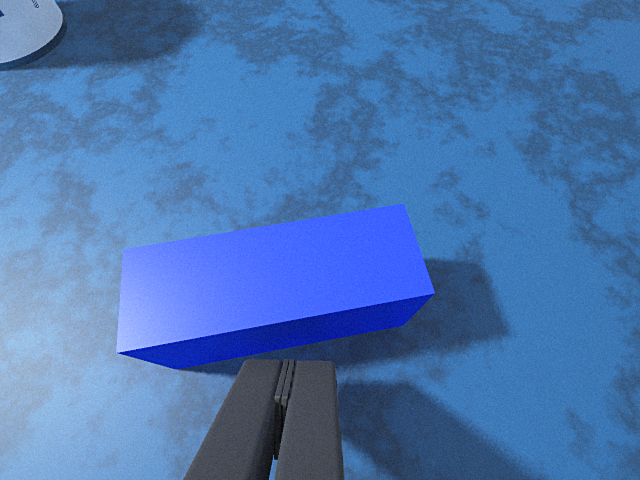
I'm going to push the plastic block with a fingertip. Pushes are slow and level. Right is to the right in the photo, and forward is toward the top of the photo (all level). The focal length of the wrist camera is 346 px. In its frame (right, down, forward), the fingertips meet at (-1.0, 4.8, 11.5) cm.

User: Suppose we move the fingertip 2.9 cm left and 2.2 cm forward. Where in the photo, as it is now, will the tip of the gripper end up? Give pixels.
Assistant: (211, 318)

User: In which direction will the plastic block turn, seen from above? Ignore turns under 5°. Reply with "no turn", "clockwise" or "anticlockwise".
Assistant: clockwise

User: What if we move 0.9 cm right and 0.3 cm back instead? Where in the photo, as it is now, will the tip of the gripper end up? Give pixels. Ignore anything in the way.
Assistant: (316, 396)

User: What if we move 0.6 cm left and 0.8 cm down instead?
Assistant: (274, 386)

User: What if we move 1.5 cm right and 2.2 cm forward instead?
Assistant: (333, 317)

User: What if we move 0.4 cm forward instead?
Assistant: (289, 373)
